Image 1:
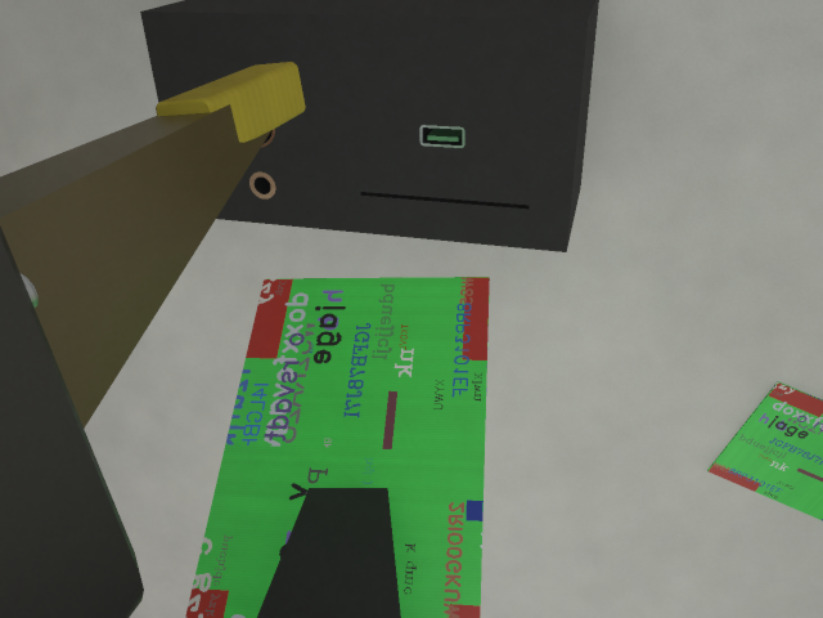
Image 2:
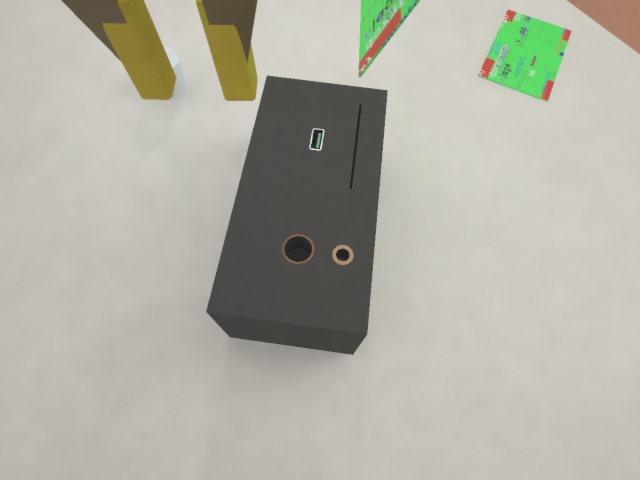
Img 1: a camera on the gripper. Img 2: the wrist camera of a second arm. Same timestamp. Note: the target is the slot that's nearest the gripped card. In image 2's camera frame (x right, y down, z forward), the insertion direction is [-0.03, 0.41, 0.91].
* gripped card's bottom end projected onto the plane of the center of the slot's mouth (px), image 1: (440, 183)
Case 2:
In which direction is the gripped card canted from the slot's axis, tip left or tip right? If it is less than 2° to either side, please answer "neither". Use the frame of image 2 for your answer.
left
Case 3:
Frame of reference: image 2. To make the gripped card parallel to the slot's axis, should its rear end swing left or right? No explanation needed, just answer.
left
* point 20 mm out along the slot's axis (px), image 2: (360, 117)
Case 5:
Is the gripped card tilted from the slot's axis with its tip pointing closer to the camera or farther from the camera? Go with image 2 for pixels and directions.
closer
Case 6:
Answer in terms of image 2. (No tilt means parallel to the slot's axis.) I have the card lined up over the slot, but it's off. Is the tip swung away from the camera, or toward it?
Toward the camera.
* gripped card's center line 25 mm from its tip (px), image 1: (361, 372)
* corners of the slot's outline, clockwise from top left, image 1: (363, 191), (525, 205), (525, 208), (363, 195)
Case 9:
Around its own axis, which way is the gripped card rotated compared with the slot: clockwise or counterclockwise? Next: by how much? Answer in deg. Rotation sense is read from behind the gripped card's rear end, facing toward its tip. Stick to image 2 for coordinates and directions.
1° counterclockwise
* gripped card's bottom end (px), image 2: (360, 31)
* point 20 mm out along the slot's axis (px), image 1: (426, 225)
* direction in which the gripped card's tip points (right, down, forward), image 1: [0.08, -0.84, 0.53]
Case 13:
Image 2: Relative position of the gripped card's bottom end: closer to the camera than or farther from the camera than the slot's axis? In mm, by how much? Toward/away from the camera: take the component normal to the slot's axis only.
0.9 mm closer
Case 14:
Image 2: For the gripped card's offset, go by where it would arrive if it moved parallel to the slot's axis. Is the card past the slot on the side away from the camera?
No
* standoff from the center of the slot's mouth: 64.7 mm
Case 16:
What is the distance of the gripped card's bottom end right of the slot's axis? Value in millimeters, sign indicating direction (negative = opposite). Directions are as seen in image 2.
-5.6
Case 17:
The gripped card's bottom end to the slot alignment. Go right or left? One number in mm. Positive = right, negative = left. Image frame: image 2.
5.6
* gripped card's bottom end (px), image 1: (374, 278)
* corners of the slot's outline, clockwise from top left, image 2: (359, 105), (361, 105), (352, 187), (349, 187)
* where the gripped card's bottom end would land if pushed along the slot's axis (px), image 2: (345, 144)
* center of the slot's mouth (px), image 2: (356, 144)
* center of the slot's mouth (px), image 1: (442, 200)
